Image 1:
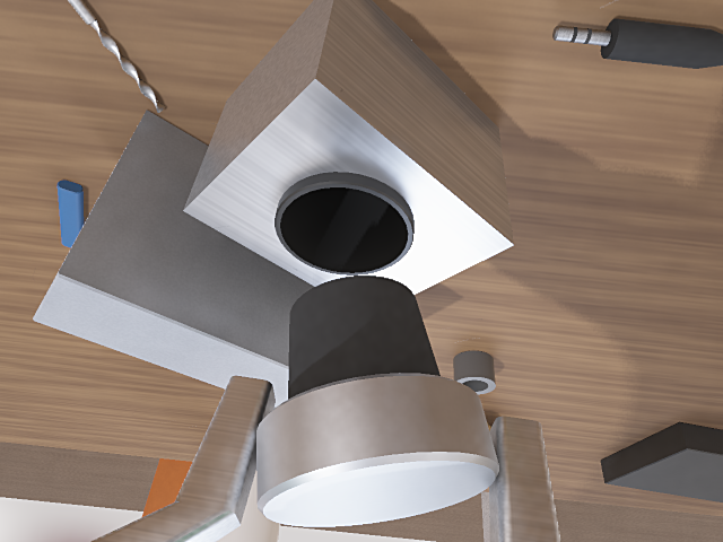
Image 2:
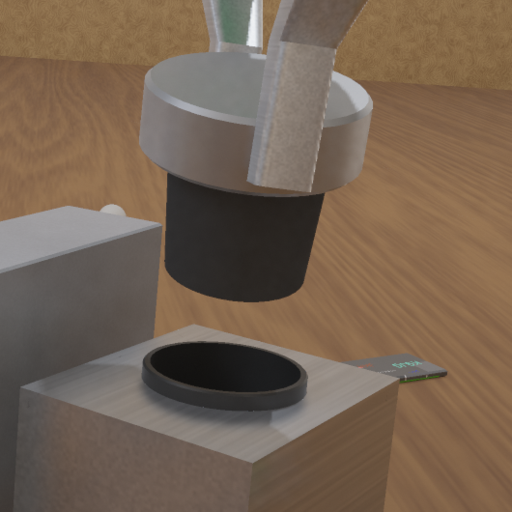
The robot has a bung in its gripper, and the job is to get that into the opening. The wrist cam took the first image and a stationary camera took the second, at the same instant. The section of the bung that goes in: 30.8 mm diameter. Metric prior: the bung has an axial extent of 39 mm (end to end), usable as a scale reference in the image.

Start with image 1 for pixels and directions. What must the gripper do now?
Tilt the bung's rear end 12° left, pivoting on its leading end. Shift the bung 4 mm left and 1 mm closer to the camera. Then slide it straight in.
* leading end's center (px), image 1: [353, 313]
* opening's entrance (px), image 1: [344, 234]
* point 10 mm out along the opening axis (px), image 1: [339, 266]
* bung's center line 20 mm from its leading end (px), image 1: [366, 397]
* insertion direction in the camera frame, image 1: [0.08, -0.79, 0.60]
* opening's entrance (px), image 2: [225, 366]
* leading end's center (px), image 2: [234, 269]
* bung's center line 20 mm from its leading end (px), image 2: [246, 177]
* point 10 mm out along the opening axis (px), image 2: [229, 320]
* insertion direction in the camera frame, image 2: [-0.07, 0.98, 0.21]
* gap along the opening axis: 22 mm
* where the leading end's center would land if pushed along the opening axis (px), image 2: [224, 372]
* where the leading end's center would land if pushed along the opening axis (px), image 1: [361, 238]
